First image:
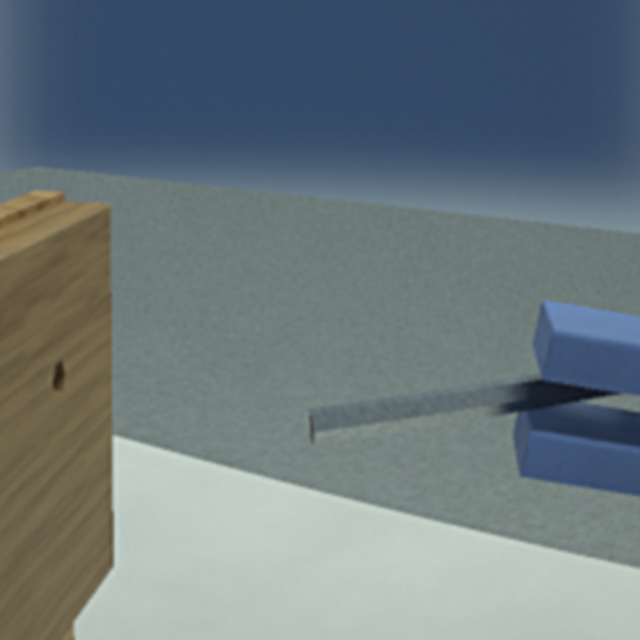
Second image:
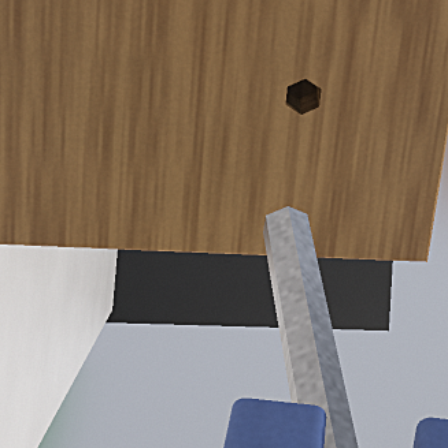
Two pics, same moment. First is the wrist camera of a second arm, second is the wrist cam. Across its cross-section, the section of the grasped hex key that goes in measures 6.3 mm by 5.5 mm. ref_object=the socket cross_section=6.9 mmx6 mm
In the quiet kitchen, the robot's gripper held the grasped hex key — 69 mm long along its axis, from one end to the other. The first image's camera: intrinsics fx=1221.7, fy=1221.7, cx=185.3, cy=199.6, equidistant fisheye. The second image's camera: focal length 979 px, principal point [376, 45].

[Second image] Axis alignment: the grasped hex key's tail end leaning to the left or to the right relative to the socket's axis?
Right

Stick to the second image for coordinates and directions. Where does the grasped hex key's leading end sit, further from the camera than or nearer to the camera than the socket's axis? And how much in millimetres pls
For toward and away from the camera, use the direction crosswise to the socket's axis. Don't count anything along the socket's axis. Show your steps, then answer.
The second image: tip at [284, 221], socket at [303, 96]
The first image: tip at [308, 427], socket at [58, 378]
Let g be the gap along the axis, d the offset away from the second image's camera, and s the offset to the right in the second image
s ≈ -5.1 mm
In the second image it looks 15.7 mm out along the axis: 0.37 g + 0.93 d + 0.04 s = 15.7
In the first image it looks 43.1 mm out along the axis: 0.94 g + 0.28 d - 0.17 s = 43.1
Solving: g = 45.2 mm, d = -0.9 mm
Answer: Nearer, 0.9 mm

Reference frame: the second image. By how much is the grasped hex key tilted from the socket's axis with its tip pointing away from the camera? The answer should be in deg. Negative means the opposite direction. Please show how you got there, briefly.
Tip at [284, 221]
30 mm back along its center line: [323, 424]
If it were straight, that would be at [297, 364]
The difference has a component of 72.8 px further from the camera
At about 7.89 px/mm, that's 72.8 / 7.89 = 9.2 mm
Its tail end leans asin(9.2 / 30) = 18° that way, so its tip points nearer to the camera
Answer: -18

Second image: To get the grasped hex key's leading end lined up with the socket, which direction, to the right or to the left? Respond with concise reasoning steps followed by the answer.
Tip at [284, 221], socket at [303, 96]
Gap along the axis ≈ 45.0 mm
Pushed straight in, it lands at [273, 95]
Its miss has a component of 29.6 px to the left
Scale that way ≈ 5.76 px/mm
Offset = 29.6 / 5.76 = 5.1 mm
Answer: Right
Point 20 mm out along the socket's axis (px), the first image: [167, 387]
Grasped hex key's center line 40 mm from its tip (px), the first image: [531, 392]
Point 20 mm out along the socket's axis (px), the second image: [311, 144]
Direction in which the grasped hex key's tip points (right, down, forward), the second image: [-0.21, -0.58, 0.78]
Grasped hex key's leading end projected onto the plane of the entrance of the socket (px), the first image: [59, 406]

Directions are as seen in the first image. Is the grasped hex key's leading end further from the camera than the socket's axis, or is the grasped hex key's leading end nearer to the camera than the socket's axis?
Further

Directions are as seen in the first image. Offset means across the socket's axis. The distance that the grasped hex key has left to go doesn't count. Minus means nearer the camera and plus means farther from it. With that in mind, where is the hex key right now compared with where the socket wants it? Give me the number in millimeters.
+1.7 mm
